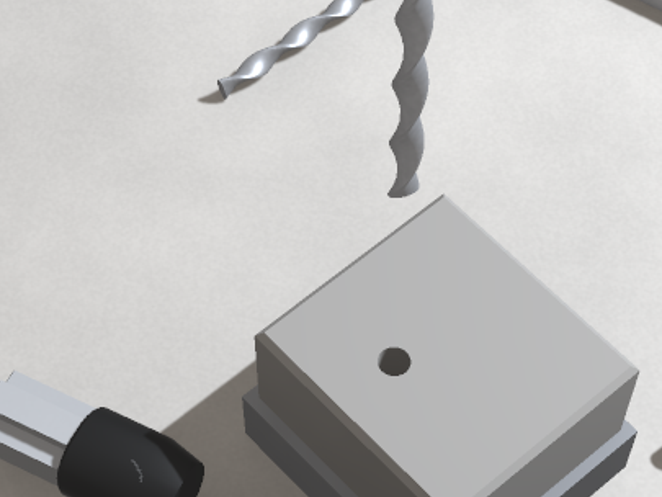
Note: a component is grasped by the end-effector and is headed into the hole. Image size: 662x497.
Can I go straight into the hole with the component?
Yes. It's lined up and straight, so guide it straight in.
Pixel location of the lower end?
[403, 190]
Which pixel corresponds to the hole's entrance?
[394, 361]
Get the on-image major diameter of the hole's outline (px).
33 px
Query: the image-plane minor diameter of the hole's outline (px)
29 px
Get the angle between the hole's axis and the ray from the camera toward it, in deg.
31 degrees
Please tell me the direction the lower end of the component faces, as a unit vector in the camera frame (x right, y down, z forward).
[0.00, 0.41, 0.91]
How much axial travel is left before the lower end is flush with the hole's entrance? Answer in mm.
39.8 mm
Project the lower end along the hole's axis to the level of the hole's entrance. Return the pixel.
[392, 362]
